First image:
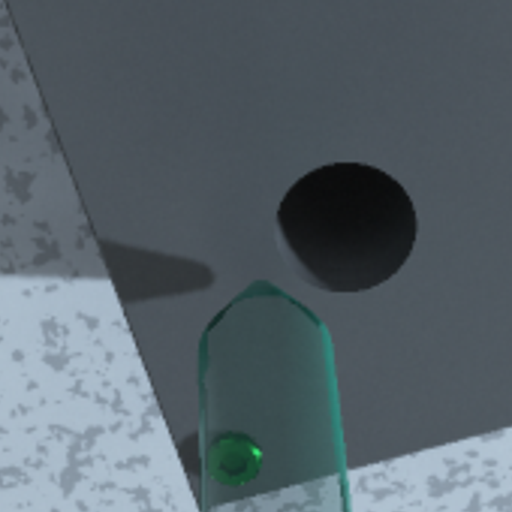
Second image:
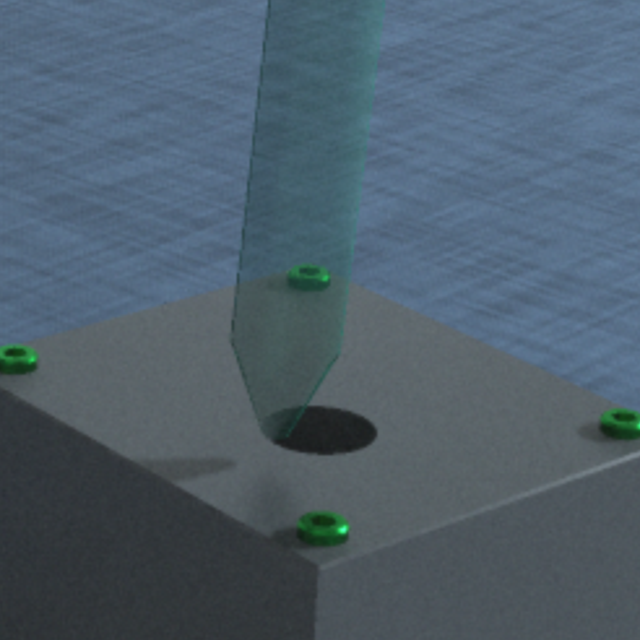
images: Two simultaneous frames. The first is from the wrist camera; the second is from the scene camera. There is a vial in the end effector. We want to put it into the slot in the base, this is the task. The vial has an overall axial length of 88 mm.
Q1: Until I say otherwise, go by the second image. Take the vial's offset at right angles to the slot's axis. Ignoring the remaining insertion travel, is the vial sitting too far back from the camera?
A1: No.

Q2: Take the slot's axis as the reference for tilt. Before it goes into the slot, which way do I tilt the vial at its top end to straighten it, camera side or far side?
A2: Far side

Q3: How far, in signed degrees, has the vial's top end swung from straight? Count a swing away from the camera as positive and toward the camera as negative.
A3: -3°

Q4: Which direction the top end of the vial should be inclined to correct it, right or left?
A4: It should be inclined to the left.

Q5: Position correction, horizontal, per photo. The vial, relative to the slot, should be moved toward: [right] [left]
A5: Right
